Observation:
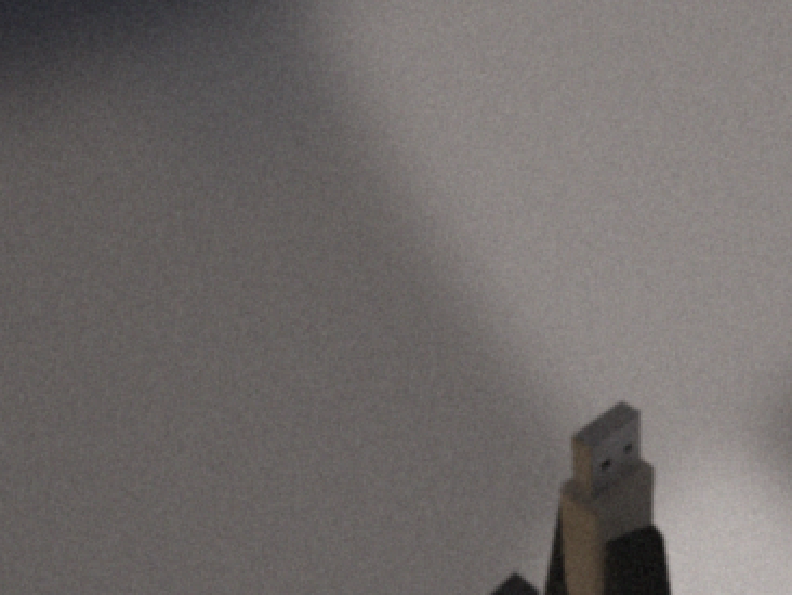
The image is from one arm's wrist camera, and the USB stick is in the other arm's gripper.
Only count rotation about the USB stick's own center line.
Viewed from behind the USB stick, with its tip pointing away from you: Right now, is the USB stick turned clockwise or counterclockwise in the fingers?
clockwise
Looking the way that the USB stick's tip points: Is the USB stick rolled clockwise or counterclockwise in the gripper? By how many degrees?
clockwise, 18°
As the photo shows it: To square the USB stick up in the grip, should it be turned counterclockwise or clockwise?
clockwise
